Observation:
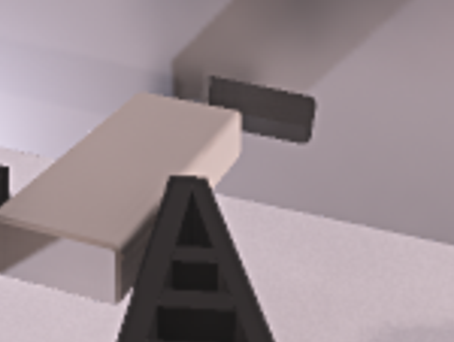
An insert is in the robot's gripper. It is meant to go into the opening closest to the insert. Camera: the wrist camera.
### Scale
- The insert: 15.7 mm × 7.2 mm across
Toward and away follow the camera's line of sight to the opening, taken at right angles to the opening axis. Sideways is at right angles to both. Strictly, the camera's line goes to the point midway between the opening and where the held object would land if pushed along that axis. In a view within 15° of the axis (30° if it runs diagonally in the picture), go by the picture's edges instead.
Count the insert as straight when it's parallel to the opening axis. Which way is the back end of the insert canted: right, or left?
It's canted left.
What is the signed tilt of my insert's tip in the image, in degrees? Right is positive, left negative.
9.0°
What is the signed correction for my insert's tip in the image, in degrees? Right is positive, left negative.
-9.0°
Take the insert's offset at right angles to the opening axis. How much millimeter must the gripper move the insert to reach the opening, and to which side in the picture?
7.6 mm to the right
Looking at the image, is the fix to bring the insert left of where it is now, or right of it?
The fix is to bring it right.
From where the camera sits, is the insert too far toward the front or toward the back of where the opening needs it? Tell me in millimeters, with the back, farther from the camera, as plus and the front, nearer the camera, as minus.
+4.1 mm
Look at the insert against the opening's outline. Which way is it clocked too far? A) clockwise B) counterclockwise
B
